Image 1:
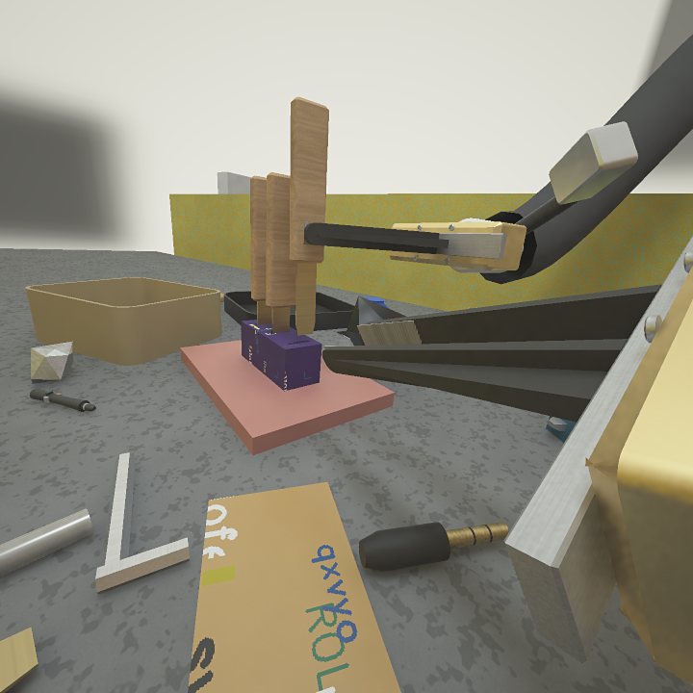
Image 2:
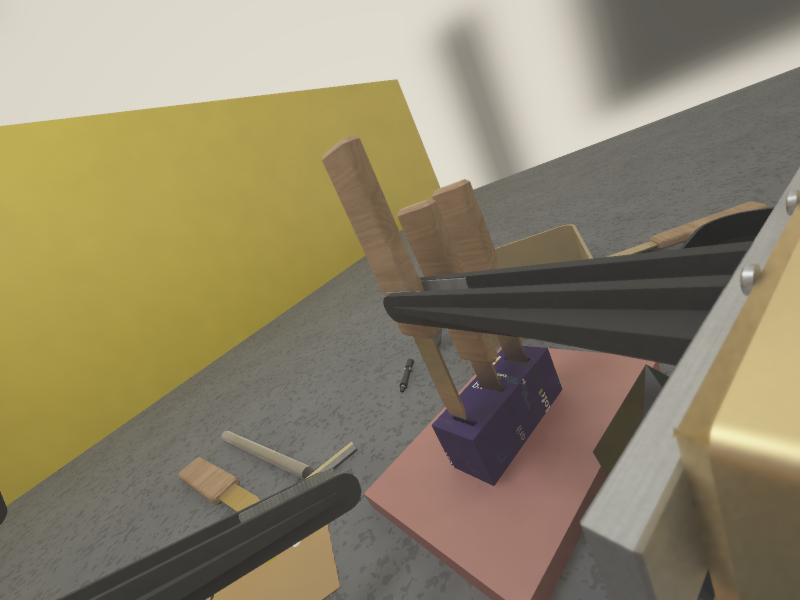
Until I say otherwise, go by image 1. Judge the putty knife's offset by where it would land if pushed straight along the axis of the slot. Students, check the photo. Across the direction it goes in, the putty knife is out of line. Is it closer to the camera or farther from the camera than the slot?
Closer
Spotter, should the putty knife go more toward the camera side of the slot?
No
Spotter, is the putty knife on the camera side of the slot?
Yes
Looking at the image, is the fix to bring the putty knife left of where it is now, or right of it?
The fix is to bring it left.
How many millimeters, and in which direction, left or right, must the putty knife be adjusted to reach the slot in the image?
4.4 mm, left
